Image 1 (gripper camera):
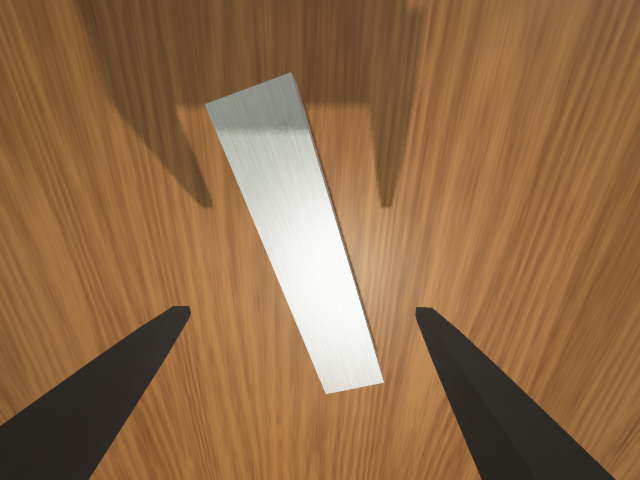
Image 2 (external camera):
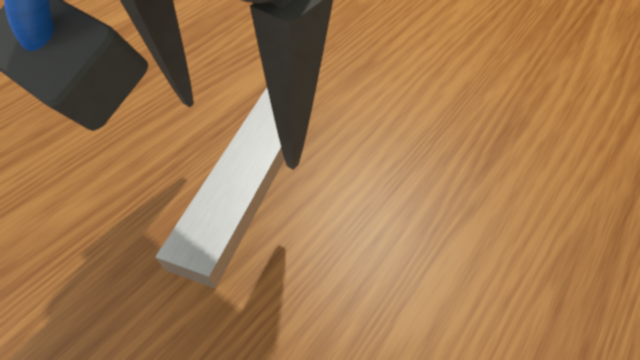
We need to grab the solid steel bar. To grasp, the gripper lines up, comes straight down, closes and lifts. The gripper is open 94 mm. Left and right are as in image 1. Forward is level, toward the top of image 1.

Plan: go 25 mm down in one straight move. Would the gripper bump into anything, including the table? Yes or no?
No
